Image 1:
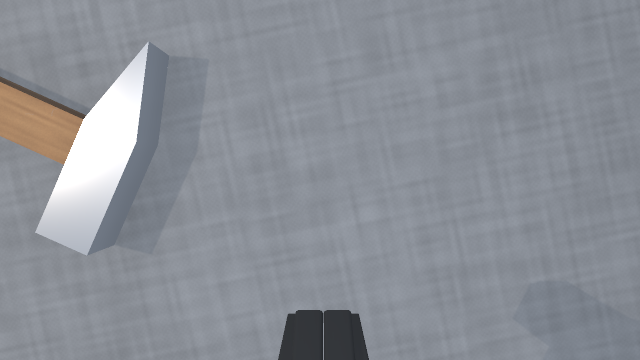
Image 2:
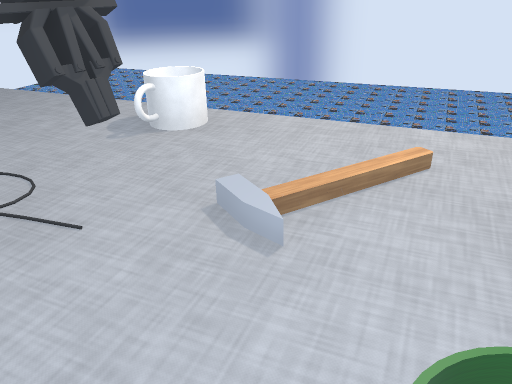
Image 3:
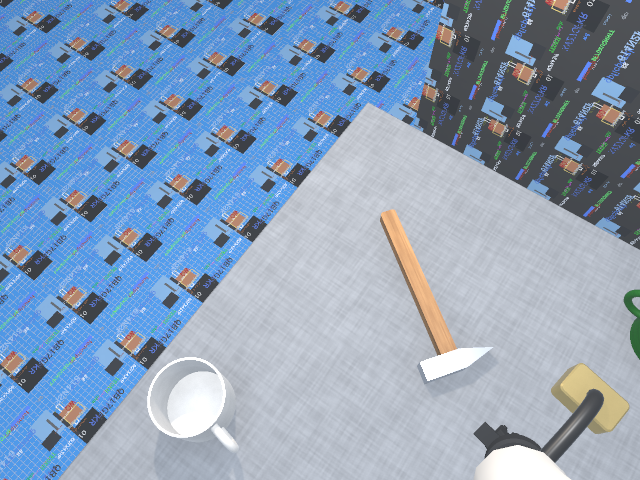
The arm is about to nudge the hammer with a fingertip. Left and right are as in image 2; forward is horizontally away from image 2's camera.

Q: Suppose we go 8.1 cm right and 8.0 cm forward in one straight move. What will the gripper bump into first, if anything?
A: Nothing
